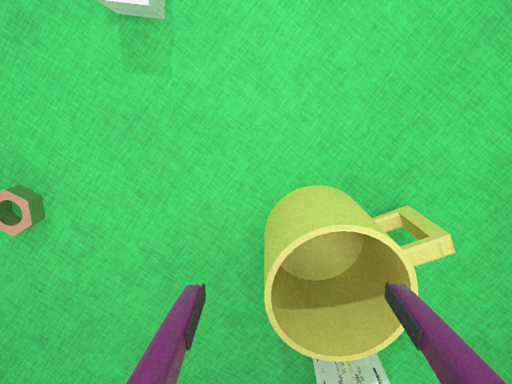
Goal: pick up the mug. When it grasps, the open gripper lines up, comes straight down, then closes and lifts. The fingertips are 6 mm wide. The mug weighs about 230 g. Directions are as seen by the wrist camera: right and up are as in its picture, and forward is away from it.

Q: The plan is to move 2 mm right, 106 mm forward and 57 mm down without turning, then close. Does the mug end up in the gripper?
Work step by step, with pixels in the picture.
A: Open fingertips: [232, 329] and [328, 329]
Their height above the table: 56 mm
Way in: a finger hits the mug at [346, 360].
Answer: No

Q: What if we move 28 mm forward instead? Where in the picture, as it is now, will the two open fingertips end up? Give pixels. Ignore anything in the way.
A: [214, 272] and [360, 271]

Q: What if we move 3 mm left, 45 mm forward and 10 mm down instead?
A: [212, 284] and [343, 283]
